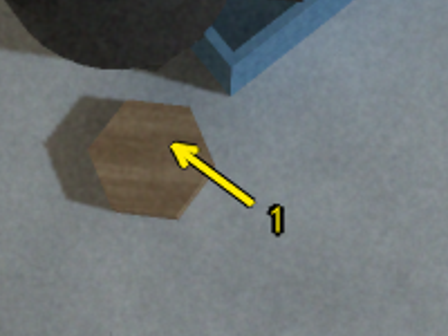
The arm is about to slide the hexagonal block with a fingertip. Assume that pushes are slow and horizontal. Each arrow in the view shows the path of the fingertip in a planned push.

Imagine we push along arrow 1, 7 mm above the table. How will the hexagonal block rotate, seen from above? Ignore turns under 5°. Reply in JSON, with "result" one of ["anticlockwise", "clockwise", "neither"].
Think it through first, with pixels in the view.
The push goes from [250, 202] to [175, 146].
In the view, it goes mostly left.
The center of mass is at [152, 160].
The push's line passes above the center of mass.
Pushing left, above the center of mass, turns it counterclockwise.
Answer: {"result": "anticlockwise"}
